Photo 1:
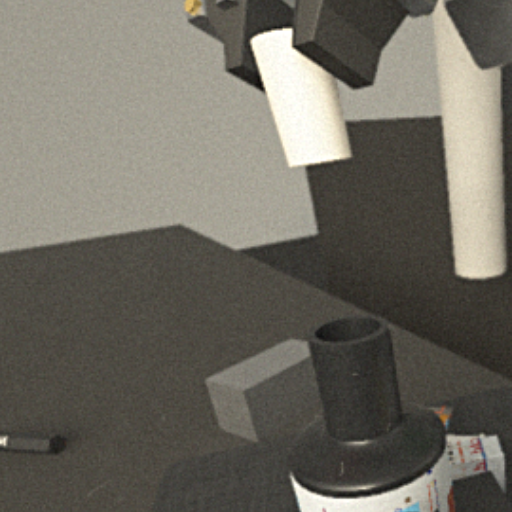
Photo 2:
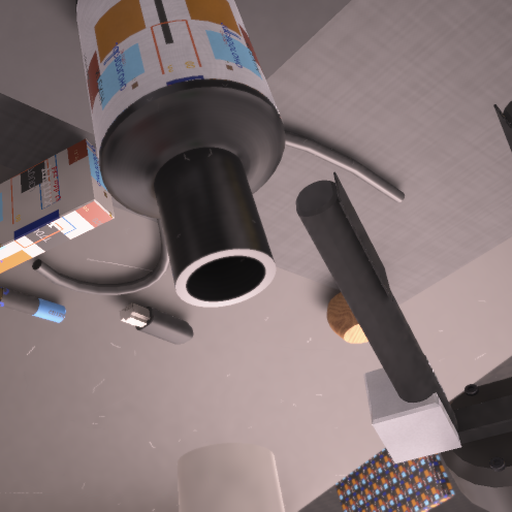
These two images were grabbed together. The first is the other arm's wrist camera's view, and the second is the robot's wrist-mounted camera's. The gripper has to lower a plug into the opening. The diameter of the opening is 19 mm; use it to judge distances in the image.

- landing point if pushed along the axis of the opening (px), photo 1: [348, 311]
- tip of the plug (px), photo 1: [321, 162]
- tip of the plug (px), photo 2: [225, 460]
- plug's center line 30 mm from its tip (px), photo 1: [290, 41]
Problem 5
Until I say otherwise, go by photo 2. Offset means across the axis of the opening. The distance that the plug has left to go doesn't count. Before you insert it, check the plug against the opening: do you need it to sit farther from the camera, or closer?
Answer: Farther
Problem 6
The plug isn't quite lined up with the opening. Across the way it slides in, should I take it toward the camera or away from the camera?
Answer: away
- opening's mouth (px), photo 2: [225, 279]
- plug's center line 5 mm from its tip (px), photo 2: [228, 489]
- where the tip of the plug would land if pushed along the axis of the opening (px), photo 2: [179, 258]
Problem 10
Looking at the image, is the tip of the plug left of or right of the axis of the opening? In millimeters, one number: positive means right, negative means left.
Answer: -8.9
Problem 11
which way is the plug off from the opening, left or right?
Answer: left
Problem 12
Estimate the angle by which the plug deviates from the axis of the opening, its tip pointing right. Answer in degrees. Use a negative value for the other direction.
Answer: 6
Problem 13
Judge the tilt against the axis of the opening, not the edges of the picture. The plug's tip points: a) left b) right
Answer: b
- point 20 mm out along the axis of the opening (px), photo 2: [246, 356]
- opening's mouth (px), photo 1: [348, 328]
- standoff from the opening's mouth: 45.0 mm
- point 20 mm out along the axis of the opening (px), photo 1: [336, 262]
